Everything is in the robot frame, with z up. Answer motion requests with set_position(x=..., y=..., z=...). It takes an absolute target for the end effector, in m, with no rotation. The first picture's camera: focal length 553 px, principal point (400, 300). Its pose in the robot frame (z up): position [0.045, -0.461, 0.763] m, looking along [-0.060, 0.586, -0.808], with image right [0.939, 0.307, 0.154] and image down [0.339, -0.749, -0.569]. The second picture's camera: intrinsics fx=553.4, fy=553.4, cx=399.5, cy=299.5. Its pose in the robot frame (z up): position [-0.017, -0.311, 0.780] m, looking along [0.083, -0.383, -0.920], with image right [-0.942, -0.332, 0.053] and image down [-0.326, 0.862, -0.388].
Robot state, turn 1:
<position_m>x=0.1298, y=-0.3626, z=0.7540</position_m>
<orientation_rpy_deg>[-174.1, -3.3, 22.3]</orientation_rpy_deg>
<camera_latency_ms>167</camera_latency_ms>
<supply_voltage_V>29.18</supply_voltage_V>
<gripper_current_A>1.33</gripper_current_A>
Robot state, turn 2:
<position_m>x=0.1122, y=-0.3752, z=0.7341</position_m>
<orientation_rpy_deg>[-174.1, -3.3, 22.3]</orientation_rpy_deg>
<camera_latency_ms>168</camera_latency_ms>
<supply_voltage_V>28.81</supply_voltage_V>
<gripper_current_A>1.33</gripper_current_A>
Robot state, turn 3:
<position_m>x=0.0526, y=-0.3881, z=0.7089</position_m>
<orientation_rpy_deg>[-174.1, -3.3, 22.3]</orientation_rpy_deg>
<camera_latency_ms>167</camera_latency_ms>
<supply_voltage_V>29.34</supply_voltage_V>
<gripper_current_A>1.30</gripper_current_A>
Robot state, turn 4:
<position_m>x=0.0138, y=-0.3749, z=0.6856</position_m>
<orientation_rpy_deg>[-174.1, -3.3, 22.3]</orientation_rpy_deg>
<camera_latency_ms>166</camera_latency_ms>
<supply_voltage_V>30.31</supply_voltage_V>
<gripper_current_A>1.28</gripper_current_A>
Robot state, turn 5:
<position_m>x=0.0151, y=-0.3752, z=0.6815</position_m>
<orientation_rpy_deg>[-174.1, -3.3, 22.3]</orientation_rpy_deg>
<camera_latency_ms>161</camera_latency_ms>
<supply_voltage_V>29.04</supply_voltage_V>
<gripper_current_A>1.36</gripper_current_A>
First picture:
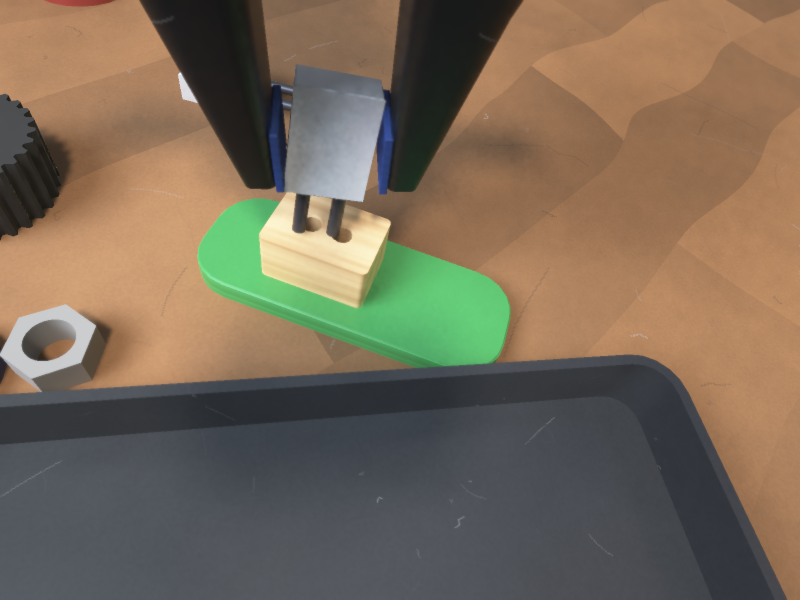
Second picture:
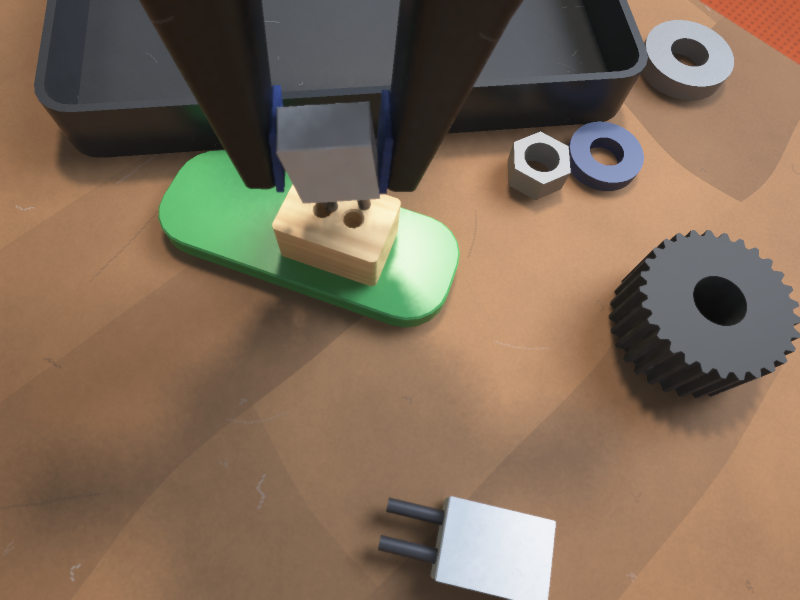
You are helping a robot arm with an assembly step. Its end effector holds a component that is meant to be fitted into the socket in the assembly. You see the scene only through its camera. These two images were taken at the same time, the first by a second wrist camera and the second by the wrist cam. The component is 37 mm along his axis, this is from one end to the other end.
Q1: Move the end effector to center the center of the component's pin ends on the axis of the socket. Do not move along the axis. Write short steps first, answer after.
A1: Now at x=0.0151, y=-0.3752, z=0.6815
Move by x=0.0018, y=0.0027, z=0.0000
x: 0.0151 + 0.0018 = 0.0169
y: -0.3752 + 0.0027 = -0.3725
z: 0.6815 + 0.0000 = 0.6815
So: set_position(x=0.0169, y=-0.3725, z=0.6815)
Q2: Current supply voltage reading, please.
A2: 29.04 V
